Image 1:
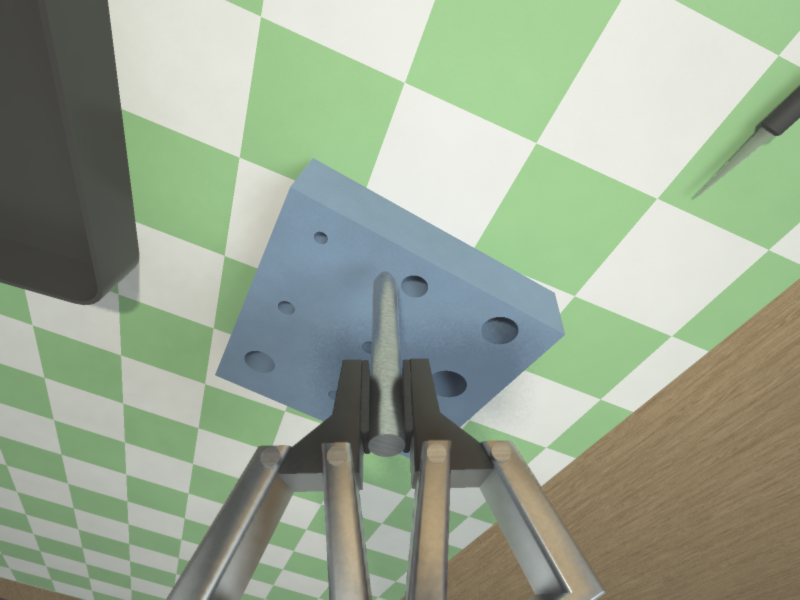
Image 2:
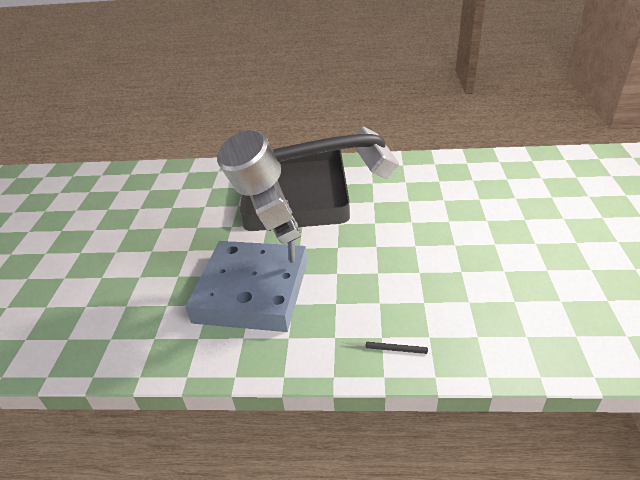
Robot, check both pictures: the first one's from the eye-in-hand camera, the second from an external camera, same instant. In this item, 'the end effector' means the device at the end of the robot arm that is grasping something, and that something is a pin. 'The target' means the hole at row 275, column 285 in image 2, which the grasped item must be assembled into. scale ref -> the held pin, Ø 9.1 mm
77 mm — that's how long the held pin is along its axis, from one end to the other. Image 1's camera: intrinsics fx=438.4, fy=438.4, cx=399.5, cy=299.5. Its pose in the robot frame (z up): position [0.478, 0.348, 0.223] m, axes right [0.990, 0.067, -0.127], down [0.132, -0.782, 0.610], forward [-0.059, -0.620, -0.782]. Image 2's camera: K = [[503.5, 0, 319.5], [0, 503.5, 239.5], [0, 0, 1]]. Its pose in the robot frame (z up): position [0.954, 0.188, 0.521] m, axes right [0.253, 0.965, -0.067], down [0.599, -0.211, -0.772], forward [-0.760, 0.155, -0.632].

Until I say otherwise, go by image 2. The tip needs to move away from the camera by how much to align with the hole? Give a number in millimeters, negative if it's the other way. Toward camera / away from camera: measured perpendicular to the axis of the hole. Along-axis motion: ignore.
-12.6
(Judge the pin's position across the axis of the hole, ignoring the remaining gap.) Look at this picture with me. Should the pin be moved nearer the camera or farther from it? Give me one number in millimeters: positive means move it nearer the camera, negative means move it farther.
+12.6 mm
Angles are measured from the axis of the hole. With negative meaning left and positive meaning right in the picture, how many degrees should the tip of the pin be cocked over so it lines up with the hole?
4°
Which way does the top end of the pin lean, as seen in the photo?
Right
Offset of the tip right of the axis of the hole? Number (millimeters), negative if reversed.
10.2
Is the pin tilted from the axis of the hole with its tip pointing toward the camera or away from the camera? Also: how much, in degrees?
away, 9 deg
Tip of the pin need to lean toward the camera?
Yes
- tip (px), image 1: x=384, y=276
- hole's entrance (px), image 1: x=414, y=286
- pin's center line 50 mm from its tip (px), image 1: x=385, y=368
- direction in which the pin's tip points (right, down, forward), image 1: [-0.03, -0.58, 0.81]
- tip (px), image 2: x=291, y=261
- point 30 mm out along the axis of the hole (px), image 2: x=283, y=258
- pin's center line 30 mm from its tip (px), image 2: x=291, y=246
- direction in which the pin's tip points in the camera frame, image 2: [-0.02, 0.68, 0.74]
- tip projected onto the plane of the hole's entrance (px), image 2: x=292, y=268
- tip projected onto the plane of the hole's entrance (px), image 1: x=389, y=260
